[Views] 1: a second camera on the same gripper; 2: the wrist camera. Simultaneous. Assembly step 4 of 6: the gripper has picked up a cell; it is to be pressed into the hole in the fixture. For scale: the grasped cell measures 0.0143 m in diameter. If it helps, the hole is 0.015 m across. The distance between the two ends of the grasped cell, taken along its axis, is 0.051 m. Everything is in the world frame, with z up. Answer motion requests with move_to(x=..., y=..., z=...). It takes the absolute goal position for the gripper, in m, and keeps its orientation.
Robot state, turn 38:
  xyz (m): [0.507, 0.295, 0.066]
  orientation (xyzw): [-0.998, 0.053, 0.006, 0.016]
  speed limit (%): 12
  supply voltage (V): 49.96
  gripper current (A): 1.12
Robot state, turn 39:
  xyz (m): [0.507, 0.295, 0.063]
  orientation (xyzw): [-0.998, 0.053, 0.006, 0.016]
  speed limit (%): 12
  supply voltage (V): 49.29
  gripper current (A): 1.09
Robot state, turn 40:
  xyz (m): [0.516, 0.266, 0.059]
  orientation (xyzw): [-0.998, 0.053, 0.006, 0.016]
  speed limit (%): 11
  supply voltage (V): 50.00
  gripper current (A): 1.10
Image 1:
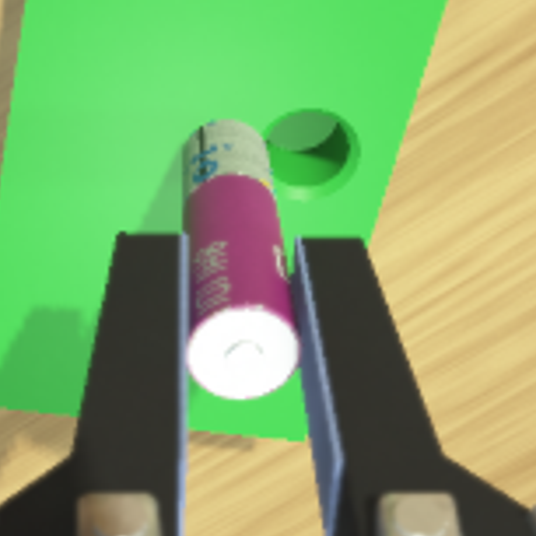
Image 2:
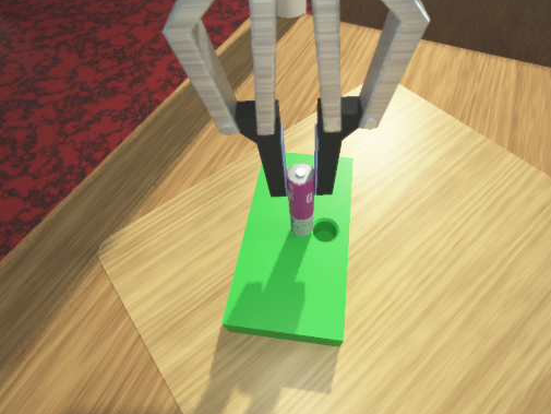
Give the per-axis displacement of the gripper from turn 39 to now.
[0.009, -0.029, -0.004]
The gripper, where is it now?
[0.516, 0.266, 0.059]
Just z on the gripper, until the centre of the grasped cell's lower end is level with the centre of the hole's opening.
move_to(x=0.516, y=0.266, z=0.056)
